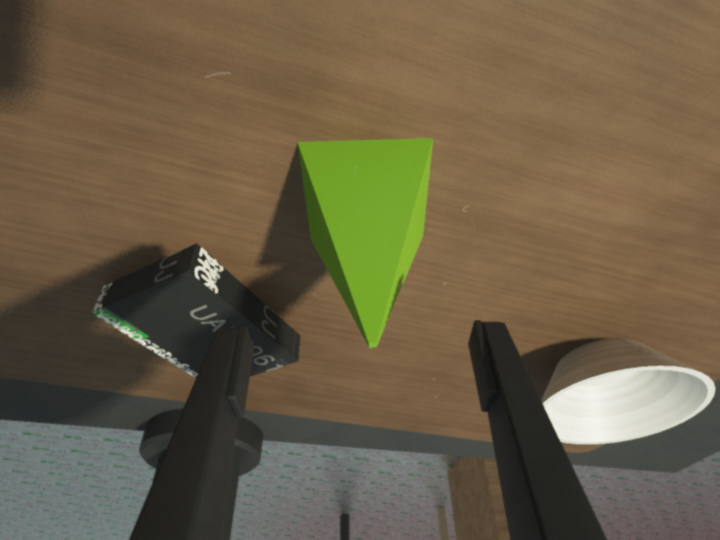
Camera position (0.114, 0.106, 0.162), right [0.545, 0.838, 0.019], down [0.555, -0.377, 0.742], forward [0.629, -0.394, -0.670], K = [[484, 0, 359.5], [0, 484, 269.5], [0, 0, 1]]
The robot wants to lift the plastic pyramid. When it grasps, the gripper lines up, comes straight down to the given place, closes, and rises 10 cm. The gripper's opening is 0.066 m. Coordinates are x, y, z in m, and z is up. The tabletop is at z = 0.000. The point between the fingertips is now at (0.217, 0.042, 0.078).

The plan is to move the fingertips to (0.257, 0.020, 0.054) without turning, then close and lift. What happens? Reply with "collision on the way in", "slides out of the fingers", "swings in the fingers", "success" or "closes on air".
closes on air

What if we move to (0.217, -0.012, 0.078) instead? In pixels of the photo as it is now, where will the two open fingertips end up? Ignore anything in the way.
(133, 387) and (325, 382)

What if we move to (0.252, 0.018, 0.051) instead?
(275, 339) and (439, 335)
